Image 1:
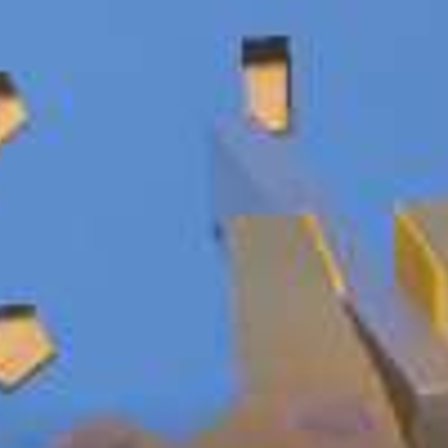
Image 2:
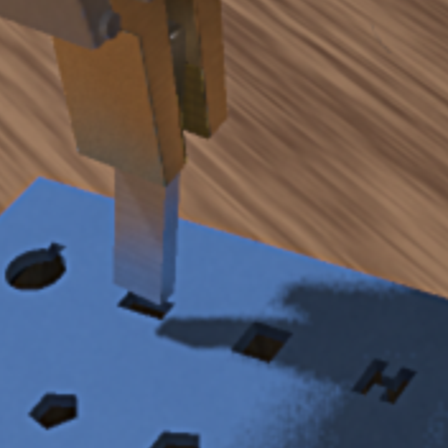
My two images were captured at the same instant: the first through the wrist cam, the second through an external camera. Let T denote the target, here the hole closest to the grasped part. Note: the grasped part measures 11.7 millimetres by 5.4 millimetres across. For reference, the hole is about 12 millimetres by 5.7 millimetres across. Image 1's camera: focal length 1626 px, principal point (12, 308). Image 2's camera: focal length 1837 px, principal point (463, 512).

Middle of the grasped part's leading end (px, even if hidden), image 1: (231, 163)
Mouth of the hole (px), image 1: (267, 87)
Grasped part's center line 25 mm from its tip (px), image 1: (296, 249)
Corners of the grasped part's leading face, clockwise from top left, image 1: (210, 120), (249, 115), (251, 204), (213, 209)
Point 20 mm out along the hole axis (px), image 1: (292, 114)
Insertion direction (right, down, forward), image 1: [0.02, -0.28, 0.96]
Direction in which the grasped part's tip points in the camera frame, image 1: [-0.14, -0.43, 0.89]
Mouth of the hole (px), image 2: (145, 304)
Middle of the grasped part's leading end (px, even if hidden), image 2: (143, 289)
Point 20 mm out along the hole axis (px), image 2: (126, 234)
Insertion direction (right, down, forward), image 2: [0.08, 0.65, 0.76]
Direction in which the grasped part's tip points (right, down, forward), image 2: [-0.15, 0.68, 0.72]
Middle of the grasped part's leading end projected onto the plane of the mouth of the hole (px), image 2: (155, 330)
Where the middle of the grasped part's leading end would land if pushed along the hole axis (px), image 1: (220, 144)
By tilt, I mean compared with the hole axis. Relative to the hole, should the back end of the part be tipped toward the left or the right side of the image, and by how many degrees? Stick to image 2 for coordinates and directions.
Toward the left side, 13 degrees
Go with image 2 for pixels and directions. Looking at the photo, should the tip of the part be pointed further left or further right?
It should be pointed further right.
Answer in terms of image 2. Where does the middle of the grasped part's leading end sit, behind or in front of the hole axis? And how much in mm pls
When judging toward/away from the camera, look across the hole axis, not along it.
8.8 mm in front
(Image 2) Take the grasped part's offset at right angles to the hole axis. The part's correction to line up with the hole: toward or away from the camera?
Away
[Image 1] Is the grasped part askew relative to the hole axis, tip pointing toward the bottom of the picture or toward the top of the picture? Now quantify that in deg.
9° up
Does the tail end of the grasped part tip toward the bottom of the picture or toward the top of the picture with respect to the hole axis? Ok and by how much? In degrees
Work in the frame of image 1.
9° down
